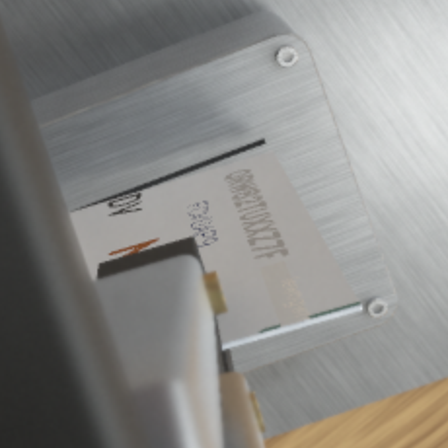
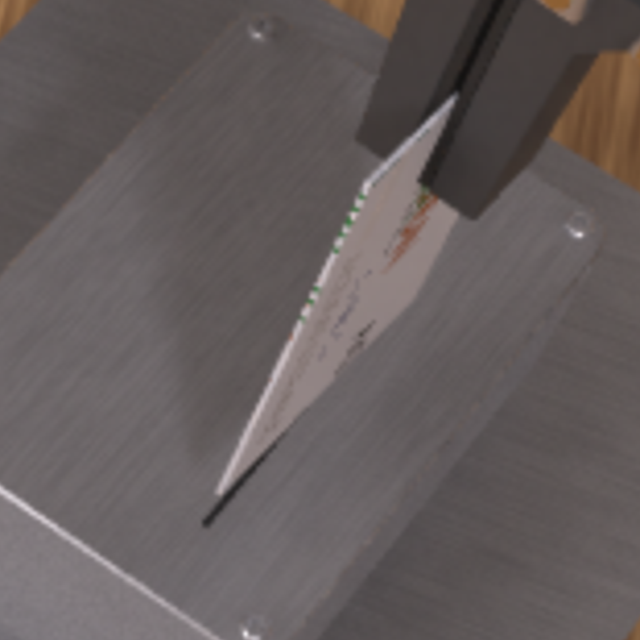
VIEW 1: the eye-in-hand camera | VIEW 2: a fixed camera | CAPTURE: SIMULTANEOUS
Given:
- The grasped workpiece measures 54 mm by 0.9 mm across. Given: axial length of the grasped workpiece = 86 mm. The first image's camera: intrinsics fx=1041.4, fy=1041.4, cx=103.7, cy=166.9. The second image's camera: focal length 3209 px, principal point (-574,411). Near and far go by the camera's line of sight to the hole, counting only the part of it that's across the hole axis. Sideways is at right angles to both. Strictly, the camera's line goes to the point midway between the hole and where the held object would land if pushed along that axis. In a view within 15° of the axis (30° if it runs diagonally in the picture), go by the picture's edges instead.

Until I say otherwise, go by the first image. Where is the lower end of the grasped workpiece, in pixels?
(155,188)
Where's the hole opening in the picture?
(154,182)
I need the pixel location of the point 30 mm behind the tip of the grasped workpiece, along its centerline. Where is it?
(160,232)
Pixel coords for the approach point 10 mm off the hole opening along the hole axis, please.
(155,196)
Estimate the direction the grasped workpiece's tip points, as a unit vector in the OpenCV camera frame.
[0.01, -0.27, 0.96]
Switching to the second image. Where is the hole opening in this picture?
(292,419)
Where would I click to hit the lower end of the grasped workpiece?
(316,393)
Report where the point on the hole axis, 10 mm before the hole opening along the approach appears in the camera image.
(307,387)
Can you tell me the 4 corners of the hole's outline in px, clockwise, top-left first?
(370,319), (376,323), (210,524), (203,519)
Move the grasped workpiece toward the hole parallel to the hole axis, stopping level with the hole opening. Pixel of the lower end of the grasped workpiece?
(299,429)
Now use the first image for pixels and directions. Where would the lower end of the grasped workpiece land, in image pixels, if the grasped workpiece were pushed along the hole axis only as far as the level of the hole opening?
(154,174)
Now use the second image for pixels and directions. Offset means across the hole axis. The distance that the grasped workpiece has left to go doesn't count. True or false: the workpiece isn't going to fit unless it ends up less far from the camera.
False
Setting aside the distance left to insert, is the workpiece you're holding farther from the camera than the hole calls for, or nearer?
Nearer
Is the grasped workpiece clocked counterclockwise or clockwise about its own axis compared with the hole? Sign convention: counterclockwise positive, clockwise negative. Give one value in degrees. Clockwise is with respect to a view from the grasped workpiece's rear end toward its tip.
-4.1
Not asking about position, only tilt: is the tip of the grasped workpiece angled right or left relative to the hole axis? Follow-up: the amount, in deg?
Left, 0.4°
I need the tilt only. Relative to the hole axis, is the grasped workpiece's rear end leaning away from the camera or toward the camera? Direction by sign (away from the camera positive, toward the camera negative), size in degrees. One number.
-0.7
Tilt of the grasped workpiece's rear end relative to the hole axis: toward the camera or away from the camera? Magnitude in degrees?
Toward, 0.7°
